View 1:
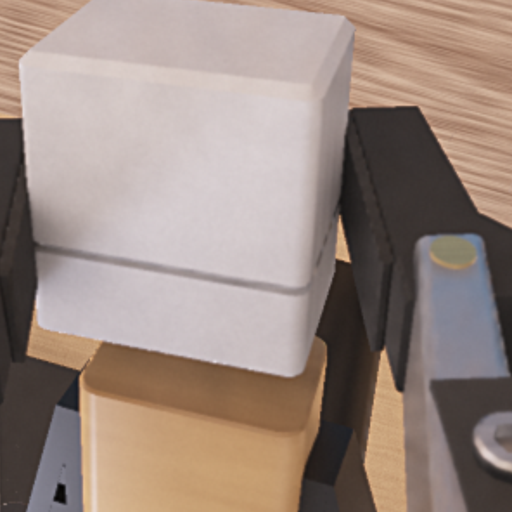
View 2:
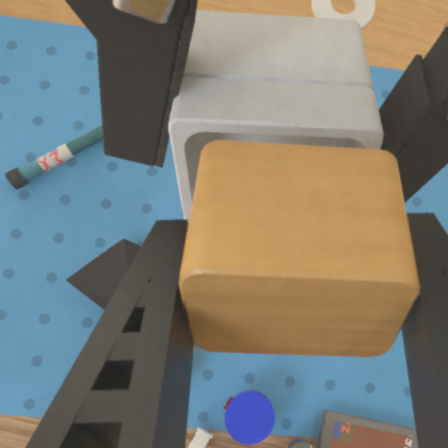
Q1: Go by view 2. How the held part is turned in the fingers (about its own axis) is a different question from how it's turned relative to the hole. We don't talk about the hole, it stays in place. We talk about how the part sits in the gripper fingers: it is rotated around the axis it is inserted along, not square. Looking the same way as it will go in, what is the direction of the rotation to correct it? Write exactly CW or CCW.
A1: CCW
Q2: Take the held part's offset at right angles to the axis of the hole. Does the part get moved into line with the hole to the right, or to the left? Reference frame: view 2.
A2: left
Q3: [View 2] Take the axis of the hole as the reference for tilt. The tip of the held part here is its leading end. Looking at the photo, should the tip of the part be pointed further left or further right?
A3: It should be pointed further left.
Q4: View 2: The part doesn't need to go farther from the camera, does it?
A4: Yes, it does.
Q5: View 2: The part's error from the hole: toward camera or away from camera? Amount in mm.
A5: Toward camera, 4 mm.
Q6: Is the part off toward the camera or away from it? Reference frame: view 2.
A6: toward
